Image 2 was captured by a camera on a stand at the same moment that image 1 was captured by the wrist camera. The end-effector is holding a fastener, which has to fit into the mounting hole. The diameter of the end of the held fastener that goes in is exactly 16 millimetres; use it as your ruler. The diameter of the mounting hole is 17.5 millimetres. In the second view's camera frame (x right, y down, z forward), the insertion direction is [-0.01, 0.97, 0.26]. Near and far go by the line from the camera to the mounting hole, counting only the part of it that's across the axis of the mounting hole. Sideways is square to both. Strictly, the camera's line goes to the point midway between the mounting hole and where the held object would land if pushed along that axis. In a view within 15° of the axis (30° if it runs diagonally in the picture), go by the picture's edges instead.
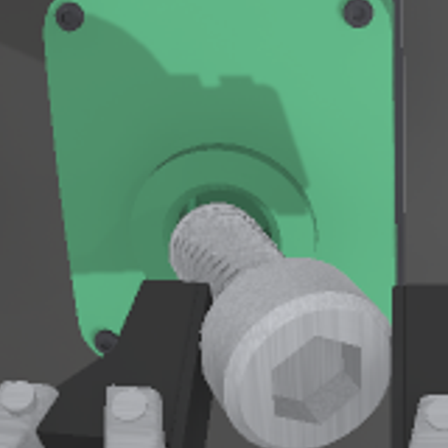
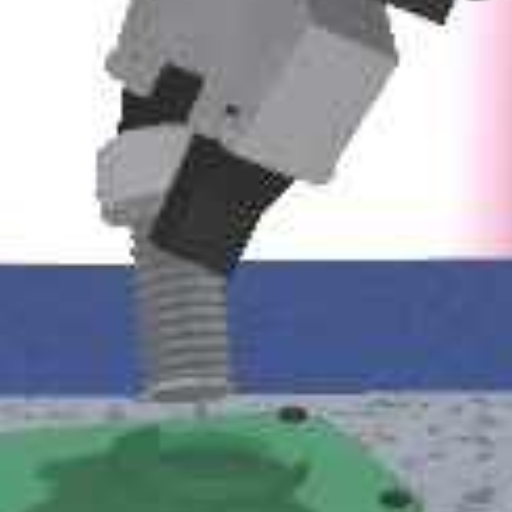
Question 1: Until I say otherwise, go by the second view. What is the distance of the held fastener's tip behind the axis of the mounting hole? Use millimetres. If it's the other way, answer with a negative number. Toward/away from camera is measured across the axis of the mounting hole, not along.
-1
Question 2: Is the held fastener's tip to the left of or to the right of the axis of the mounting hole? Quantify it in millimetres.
3 mm left
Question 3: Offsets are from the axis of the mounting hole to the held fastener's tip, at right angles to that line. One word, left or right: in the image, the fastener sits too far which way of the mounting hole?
left
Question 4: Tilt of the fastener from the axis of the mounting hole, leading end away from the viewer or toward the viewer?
Toward
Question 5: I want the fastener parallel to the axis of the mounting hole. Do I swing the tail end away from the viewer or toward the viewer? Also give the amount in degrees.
27.6 degrees toward
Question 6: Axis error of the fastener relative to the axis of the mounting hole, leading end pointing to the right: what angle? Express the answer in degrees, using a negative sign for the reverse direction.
+5.9
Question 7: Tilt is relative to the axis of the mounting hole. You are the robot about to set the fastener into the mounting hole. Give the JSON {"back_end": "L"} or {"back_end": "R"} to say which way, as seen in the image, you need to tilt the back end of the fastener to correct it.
{"back_end": "R"}
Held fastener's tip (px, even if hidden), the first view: (212, 244)
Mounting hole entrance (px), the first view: (221, 239)
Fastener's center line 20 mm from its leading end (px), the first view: (253, 298)
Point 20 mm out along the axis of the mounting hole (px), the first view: (199, 290)
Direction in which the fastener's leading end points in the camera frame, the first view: [-0.47, -0.24, 0.85]
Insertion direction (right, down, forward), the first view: [0.00, -0.23, 0.97]
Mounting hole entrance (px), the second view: (209, 449)
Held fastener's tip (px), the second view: (189, 394)
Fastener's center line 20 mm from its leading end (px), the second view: (178, 279)
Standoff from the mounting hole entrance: 10 mm
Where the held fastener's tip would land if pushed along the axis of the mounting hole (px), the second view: (188, 450)
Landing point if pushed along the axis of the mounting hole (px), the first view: (222, 221)
